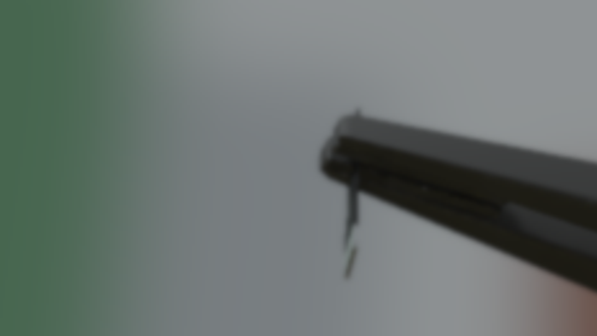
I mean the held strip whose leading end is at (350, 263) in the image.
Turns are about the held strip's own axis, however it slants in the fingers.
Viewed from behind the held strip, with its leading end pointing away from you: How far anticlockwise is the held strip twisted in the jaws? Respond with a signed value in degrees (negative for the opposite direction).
-12
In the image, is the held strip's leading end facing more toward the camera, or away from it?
toward
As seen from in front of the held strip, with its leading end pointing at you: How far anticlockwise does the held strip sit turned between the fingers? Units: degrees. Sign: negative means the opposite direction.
12
